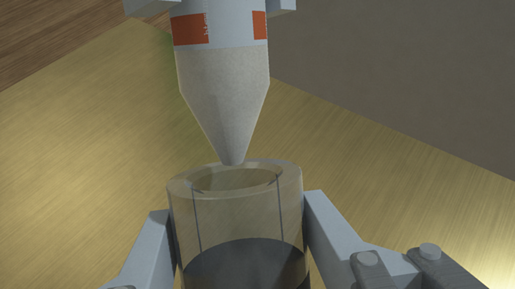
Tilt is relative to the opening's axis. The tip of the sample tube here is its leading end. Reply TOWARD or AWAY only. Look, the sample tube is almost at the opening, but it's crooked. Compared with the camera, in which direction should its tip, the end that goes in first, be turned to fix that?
TOWARD
